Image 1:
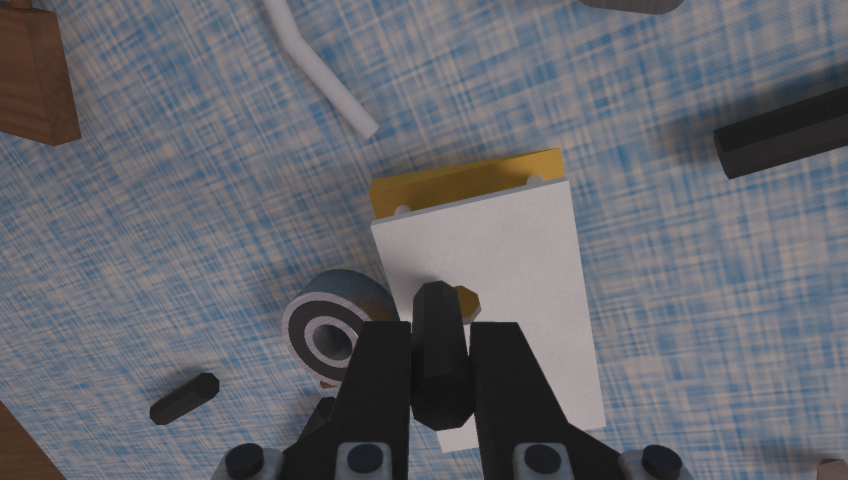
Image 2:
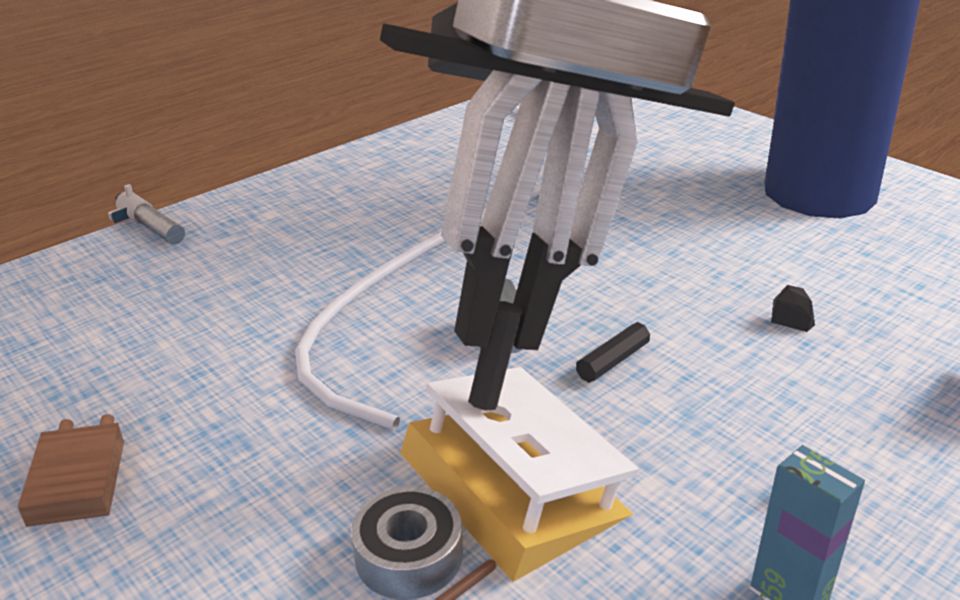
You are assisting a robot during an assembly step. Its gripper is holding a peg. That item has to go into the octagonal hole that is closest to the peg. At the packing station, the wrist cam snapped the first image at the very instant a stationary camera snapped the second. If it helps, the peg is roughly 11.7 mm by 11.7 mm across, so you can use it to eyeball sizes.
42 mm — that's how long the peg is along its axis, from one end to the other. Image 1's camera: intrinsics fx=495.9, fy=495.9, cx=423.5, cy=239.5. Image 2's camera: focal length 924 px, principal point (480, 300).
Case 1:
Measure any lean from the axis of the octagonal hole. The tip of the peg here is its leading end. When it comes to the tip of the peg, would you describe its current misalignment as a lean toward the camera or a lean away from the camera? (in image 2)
Toward
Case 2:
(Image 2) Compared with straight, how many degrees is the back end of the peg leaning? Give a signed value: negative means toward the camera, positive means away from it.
+5°
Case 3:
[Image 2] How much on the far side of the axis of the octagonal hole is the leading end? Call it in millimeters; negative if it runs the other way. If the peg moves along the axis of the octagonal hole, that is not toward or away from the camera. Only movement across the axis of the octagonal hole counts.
0
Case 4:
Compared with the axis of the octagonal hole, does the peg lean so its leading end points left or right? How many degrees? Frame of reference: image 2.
0 degrees
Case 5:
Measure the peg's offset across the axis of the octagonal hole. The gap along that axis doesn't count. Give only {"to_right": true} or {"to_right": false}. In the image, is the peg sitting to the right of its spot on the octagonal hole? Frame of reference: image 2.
{"to_right": false}
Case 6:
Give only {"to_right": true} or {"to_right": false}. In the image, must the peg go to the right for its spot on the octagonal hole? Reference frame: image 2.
{"to_right": true}
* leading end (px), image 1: (436, 302)
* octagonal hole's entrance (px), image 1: (457, 306)
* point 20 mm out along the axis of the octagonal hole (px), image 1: (458, 350)
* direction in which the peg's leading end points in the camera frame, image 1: [0.00, -0.31, 0.95]
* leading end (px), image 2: (482, 403)
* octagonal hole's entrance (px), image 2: (496, 412)
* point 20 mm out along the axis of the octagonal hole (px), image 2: (507, 370)
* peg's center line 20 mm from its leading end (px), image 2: (494, 358)
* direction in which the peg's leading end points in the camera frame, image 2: [-0.22, 0.92, 0.33]
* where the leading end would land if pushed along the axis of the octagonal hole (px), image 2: (481, 409)
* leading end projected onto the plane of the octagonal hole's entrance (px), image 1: (437, 296)
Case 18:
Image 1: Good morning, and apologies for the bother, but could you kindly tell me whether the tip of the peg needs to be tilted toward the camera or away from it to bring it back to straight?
Toward
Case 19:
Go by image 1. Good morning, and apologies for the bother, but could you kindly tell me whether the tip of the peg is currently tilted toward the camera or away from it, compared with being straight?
Away
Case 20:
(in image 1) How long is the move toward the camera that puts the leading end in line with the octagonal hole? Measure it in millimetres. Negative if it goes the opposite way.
-3
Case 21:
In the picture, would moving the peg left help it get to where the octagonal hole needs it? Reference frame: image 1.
No
